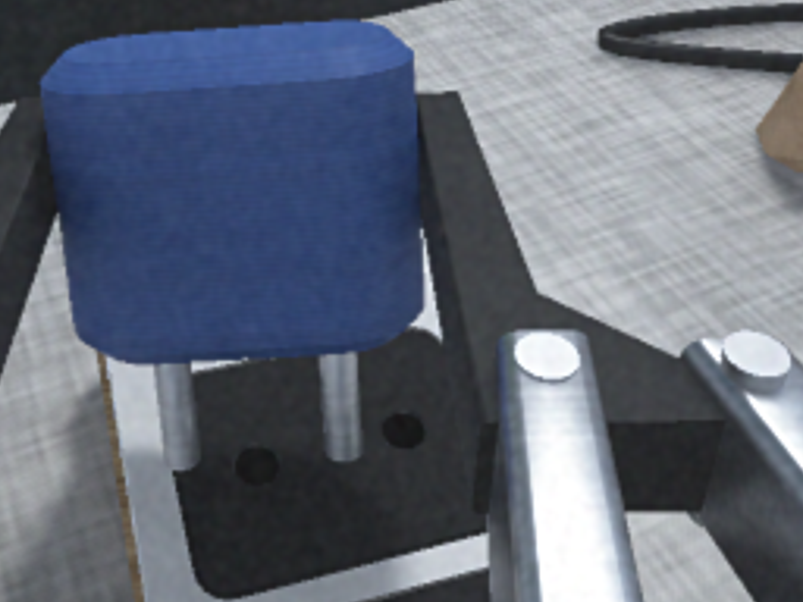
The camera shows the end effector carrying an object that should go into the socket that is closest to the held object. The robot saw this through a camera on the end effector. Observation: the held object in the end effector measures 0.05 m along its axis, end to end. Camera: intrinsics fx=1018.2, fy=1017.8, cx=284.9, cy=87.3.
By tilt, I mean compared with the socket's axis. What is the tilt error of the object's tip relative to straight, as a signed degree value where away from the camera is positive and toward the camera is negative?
-21°
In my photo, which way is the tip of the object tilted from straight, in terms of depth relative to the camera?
Toward the camera
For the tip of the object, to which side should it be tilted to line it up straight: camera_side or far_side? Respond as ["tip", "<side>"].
["tip", "far_side"]
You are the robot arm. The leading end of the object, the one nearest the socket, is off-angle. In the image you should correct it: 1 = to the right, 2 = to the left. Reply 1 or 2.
2
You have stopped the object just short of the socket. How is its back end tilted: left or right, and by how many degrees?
Left, 5°
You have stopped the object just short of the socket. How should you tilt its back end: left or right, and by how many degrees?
Right, 5°
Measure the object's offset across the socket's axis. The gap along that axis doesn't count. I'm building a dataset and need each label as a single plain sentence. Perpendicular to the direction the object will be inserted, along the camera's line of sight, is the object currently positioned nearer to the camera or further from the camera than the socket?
It is positioned nearer to the camera.
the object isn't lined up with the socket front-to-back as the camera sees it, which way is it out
forward, toward the camera
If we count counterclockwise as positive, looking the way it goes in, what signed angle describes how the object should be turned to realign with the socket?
16°
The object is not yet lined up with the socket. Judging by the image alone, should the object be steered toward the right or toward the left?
Toward the right
